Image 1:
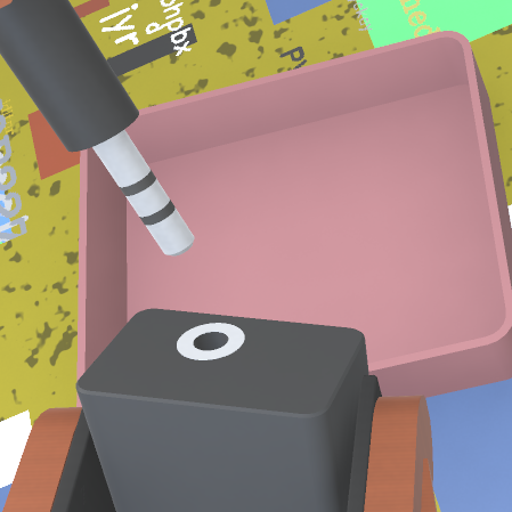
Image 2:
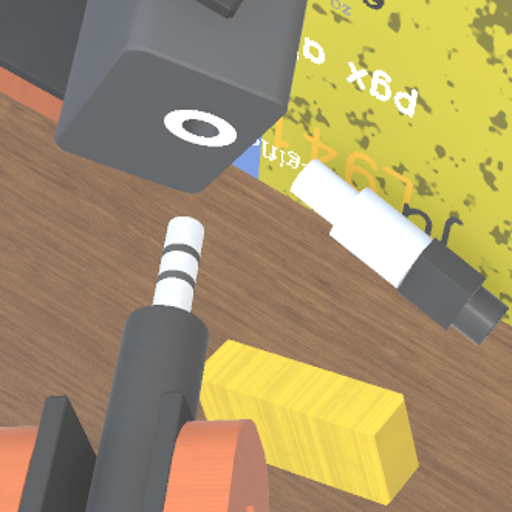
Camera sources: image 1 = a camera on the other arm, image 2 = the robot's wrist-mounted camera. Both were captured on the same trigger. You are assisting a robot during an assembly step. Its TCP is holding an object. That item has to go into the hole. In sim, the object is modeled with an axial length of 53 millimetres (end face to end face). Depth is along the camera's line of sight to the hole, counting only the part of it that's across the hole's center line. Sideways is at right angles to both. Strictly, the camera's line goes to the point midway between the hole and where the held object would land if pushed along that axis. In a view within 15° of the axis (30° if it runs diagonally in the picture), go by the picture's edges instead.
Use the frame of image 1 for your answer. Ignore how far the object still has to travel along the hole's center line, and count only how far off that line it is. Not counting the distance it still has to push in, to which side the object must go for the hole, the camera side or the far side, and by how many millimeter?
To the camera side, 1 mm.
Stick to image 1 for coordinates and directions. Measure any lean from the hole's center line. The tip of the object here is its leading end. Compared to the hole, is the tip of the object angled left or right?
Right.
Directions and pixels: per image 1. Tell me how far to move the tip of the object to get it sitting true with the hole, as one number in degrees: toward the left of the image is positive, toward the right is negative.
20°
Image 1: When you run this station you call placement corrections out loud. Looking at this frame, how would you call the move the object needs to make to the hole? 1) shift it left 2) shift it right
2
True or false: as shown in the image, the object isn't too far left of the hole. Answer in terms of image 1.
False
